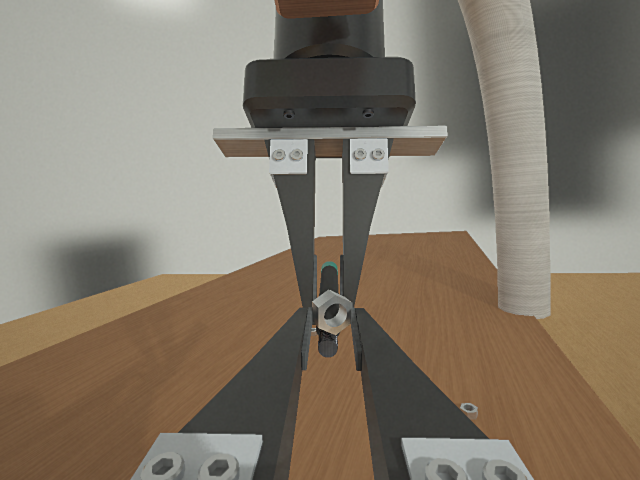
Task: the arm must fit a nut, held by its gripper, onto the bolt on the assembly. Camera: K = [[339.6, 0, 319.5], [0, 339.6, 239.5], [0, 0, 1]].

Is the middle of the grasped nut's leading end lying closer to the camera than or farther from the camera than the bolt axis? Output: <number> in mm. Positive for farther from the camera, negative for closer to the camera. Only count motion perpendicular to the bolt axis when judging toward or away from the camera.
-18.4
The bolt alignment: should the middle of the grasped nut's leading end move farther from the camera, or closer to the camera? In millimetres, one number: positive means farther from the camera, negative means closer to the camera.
+18.4
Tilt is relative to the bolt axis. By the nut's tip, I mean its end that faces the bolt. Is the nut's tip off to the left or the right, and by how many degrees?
The left, 22°
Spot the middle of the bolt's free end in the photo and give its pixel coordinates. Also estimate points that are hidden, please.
[327, 349]
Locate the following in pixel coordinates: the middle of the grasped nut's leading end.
[328, 308]
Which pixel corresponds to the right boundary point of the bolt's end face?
[337, 349]
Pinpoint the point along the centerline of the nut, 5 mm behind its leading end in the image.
[333, 313]
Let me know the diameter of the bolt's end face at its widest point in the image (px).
20
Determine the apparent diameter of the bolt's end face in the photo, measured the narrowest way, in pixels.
18
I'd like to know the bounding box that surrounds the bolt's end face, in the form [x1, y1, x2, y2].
[318, 340, 337, 357]
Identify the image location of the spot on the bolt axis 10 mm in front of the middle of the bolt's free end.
[327, 363]
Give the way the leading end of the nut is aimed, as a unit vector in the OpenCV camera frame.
[-0.34, -0.16, 0.93]
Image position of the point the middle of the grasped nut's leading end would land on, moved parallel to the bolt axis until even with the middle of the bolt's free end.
[328, 304]
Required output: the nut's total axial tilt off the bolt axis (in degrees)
22
